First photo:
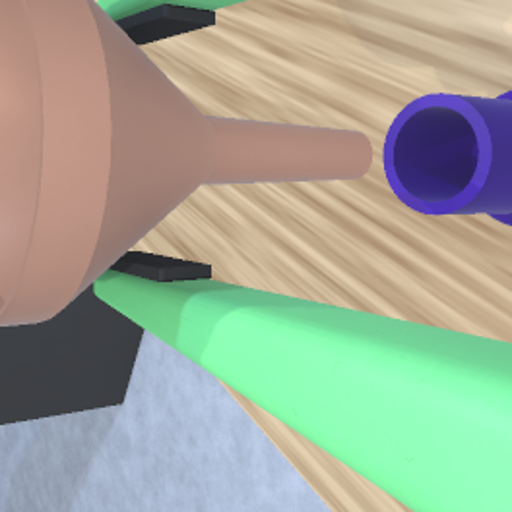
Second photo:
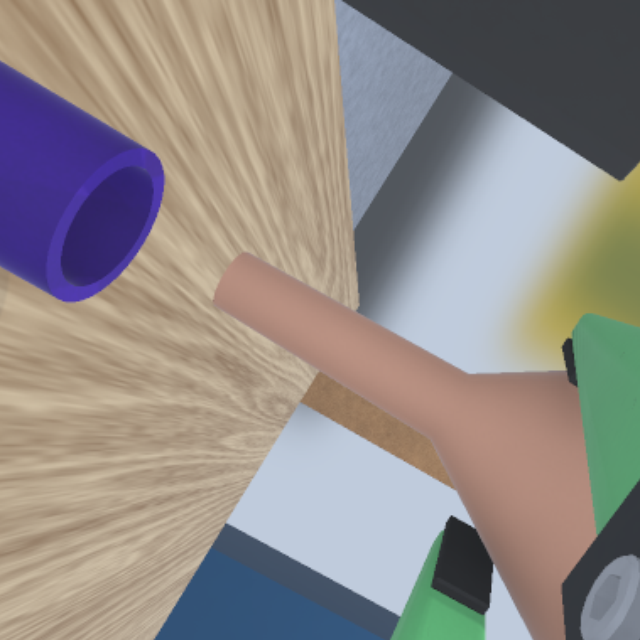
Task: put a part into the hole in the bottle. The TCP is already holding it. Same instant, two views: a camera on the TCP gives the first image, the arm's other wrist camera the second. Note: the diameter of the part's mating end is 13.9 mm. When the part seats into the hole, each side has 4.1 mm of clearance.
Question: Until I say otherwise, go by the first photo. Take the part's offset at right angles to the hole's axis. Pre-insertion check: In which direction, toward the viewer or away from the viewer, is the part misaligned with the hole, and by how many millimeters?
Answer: Away from the viewer, 7 mm
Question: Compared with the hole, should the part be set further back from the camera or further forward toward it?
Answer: Further forward
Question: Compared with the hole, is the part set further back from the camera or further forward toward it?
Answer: Further back
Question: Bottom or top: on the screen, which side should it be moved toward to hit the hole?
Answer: top
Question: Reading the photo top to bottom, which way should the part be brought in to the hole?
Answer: Toward the top
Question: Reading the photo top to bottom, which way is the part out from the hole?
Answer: Toward the bottom
